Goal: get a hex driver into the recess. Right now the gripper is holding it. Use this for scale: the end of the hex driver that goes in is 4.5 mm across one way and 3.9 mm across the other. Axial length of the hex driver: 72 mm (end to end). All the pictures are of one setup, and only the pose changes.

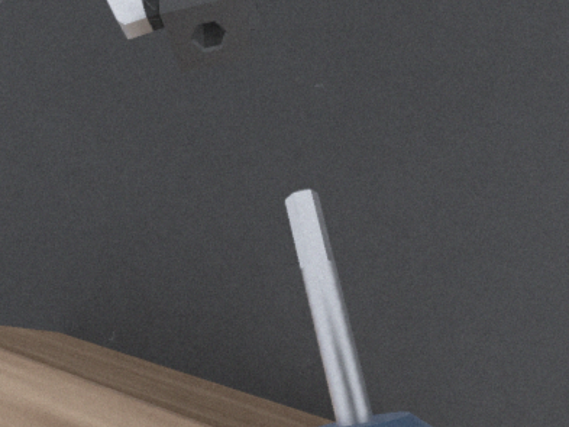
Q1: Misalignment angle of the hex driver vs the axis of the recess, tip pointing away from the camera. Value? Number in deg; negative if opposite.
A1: -12
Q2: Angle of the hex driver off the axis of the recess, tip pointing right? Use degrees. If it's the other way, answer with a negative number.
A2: -6
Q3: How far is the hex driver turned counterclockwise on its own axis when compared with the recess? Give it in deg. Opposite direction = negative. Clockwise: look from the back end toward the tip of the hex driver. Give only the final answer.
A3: -5
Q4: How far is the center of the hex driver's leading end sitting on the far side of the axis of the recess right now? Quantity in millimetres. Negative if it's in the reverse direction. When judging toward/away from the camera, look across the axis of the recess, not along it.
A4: 2.5
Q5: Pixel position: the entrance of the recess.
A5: (209, 37)
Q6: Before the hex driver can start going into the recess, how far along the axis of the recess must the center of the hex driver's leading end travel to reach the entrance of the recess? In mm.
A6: 28.3 mm

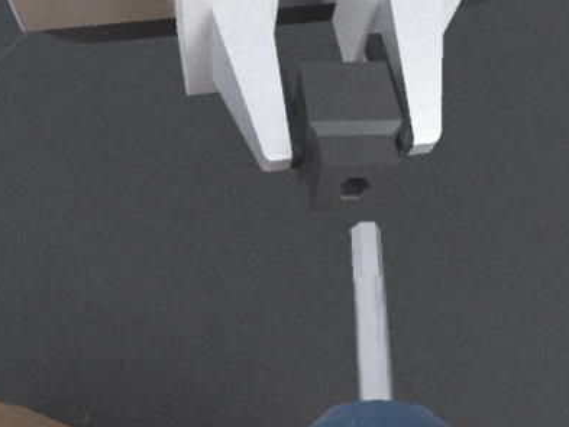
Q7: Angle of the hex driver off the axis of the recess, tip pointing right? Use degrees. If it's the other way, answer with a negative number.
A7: 6
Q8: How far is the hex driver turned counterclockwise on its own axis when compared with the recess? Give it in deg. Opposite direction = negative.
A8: 5
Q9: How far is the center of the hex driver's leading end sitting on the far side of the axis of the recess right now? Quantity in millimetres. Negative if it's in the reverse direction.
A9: 1.5
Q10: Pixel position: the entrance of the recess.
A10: (353, 189)
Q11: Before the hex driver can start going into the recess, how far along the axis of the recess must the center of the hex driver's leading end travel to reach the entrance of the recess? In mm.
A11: 7.1 mm

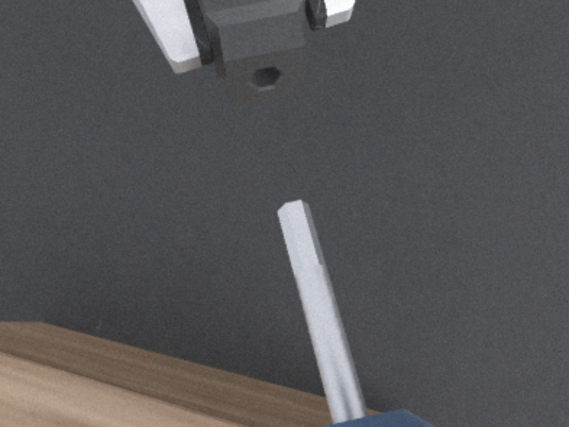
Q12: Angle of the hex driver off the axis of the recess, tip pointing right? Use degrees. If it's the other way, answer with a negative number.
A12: -3
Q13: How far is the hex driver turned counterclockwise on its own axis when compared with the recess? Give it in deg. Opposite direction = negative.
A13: 0
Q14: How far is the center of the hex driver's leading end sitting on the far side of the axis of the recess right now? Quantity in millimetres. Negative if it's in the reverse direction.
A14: -1.3
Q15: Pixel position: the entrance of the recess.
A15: (266, 79)
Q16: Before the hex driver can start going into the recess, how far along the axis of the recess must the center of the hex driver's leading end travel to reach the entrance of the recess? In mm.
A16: 22.8 mm

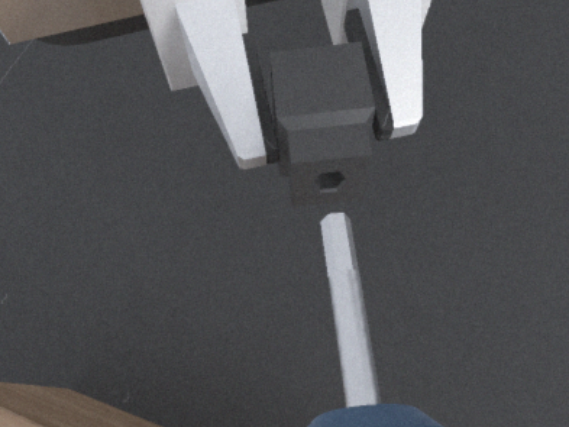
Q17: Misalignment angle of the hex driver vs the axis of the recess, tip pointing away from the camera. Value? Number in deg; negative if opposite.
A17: 0
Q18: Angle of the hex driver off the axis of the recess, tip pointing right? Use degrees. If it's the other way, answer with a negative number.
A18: 0
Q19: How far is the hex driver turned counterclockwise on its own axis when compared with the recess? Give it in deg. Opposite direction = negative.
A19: 0
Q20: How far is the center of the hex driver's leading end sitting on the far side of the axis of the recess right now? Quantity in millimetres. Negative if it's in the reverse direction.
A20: 0.0
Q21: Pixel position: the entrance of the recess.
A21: (329, 182)
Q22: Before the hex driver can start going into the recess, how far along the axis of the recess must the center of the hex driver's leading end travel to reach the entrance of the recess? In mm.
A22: 6.9 mm

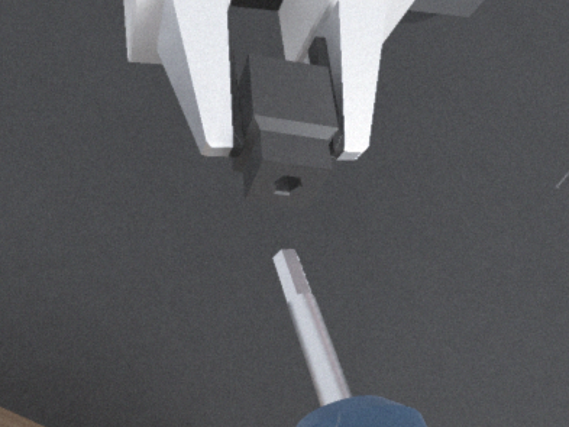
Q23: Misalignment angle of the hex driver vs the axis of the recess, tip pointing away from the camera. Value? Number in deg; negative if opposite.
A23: 12
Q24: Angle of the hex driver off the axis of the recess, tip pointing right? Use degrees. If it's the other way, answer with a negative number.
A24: -11
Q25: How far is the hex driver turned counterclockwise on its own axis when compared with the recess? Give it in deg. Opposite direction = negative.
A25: 5
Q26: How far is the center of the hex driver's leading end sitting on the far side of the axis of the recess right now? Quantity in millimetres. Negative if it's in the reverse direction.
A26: 3.6
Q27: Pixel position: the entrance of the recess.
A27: (286, 185)
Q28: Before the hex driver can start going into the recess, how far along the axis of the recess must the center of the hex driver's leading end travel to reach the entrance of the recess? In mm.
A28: 11.8 mm

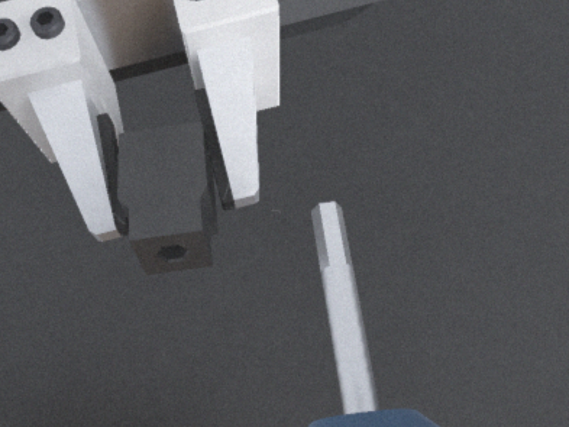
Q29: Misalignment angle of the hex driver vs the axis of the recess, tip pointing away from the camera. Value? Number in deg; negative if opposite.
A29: -8
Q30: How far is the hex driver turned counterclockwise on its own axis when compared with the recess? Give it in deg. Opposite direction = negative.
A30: 0
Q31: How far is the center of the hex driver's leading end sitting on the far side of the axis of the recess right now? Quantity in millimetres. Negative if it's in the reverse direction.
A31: -11.7
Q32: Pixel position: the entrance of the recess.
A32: (172, 254)
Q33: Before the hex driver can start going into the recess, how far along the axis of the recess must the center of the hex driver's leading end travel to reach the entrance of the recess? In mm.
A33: 2.9 mm

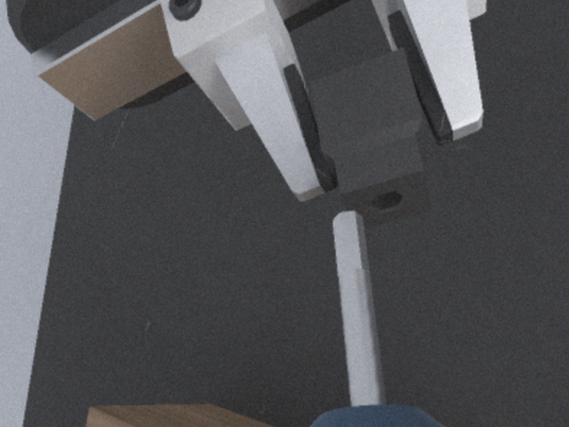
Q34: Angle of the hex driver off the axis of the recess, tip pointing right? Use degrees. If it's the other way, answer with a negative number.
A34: 2
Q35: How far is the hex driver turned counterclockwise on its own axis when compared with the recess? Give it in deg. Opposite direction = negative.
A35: -12
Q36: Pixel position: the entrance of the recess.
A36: (387, 202)
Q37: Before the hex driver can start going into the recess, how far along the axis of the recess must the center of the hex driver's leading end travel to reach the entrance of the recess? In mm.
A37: 2.0 mm
